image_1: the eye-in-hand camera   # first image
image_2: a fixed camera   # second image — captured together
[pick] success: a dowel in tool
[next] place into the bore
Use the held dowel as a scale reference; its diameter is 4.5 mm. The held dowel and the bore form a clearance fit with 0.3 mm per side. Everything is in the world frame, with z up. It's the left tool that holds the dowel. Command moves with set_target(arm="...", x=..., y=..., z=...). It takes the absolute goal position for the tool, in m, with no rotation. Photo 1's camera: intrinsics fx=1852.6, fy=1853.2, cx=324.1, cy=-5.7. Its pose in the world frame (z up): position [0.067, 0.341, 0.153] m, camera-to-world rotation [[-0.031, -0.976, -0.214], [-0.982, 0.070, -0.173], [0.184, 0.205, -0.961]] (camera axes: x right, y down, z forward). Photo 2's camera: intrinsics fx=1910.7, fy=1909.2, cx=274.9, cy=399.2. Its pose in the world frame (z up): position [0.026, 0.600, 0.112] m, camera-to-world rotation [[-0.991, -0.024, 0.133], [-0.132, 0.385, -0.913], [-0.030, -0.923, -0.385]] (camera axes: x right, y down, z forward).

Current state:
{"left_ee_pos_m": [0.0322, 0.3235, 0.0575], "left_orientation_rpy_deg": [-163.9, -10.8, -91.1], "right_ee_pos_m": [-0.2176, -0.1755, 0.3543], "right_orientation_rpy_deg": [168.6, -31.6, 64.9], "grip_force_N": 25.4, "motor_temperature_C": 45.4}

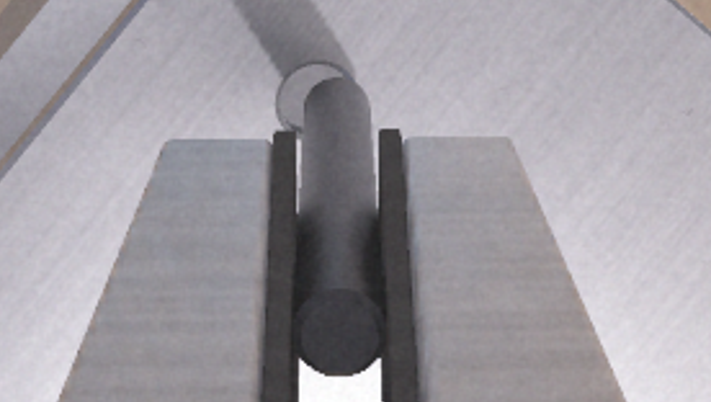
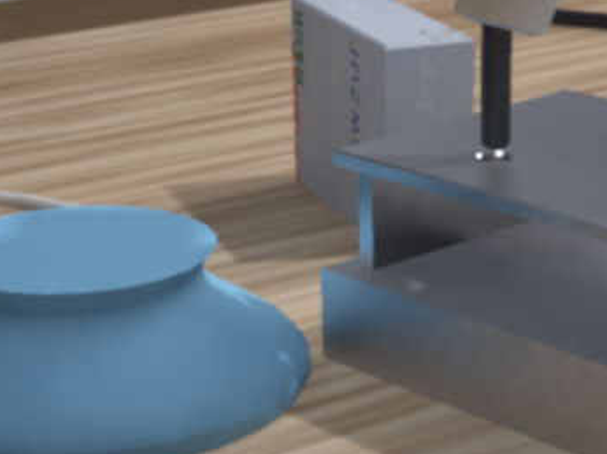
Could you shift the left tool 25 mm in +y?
set_target(arm="left", x=0.0322, y=0.3485, z=0.0575)
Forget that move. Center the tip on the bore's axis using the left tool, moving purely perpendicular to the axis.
set_target(arm="left", x=0.0322, y=0.3245, z=0.0575)
